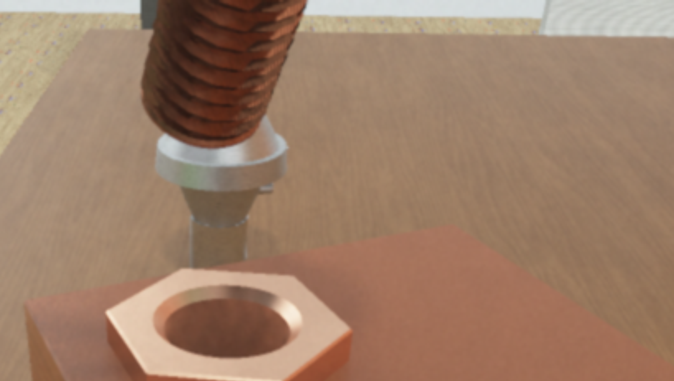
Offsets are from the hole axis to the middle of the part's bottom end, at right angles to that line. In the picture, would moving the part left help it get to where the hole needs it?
No

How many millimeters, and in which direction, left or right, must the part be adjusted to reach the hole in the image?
5.0 mm, right

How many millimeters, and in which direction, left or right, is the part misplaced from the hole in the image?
5.0 mm, left

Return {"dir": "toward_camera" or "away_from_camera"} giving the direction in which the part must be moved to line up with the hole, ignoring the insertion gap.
{"dir": "toward_camera"}

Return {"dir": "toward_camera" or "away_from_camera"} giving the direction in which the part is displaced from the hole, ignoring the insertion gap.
{"dir": "away_from_camera"}

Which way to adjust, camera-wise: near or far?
Near.

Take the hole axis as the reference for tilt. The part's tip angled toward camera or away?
away

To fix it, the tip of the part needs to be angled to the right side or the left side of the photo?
It needs to be angled to the right side.

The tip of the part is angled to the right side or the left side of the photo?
It is angled to the left side.
